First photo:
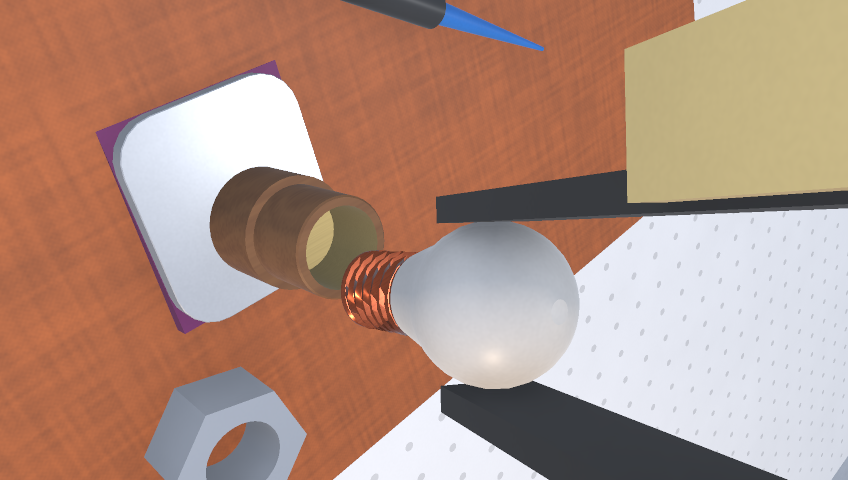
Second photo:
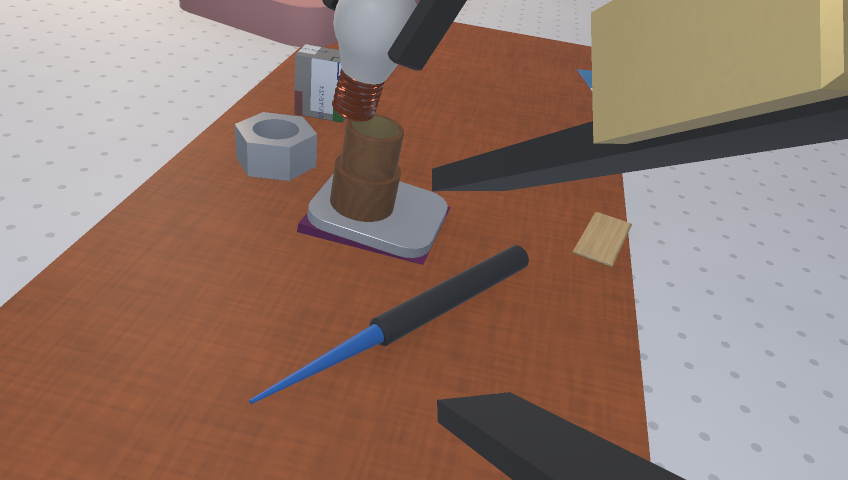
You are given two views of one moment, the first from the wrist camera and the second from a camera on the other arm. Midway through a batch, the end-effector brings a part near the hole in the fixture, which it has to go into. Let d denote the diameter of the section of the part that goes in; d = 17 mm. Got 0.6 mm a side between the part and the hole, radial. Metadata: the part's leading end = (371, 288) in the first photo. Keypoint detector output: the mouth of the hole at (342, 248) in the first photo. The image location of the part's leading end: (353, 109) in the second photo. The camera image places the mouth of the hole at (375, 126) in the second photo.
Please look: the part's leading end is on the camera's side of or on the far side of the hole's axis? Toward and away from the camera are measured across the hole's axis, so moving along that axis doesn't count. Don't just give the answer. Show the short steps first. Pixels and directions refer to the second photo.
The second photo: leading end at (353, 109), hole at (375, 126)
The first photo: leading end at (371, 288), hole at (342, 248)
Let g be the gap along the axis, d the offset away from the second photo's camera, and s the offset to the right in the second photo
s ≈ -9.4 mm
In the second photo it looks 4.6 mm out along the axis: 0.9 g + 0.45 d + 0.01 s = 4.6
In the first photo it looks 6.3 mm across the axis (down is positive): 0.85 d - 0.53 s = 6.3
Solving: g = 4.4 mm, d = 1.6 mm
Final answer: Far side
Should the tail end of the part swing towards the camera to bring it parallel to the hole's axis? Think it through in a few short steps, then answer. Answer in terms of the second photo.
If it were straight, the part would be seen about 65° from end-on
It's seen about 58° from end-on
Its tail end leans 65 - 58 = 7° towards the camera, so its leading end points away from the camera
Final answer: No
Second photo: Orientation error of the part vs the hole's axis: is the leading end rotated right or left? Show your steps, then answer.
Leading end at (353, 109)
30 mm back along its center line: (373, 38)
If it were straight, that would be at (365, 32)
The difference has a component of 8.9 px right
At about 2.86 px/mm, that's 8.9 / 2.86 = 3.1 mm
Its tail end leans asin(3.1 / 30) = 6° that way, so its leading end points left
Final answer: Left
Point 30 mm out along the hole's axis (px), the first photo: (436, 279)
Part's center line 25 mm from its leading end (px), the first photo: (452, 298)
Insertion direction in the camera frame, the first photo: [-0.64, -0.18, 0.74]
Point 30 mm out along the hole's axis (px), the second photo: (388, 51)
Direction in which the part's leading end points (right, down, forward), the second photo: [-0.30, 0.70, 0.65]
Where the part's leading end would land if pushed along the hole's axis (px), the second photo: (351, 120)
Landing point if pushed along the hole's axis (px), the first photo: (358, 284)
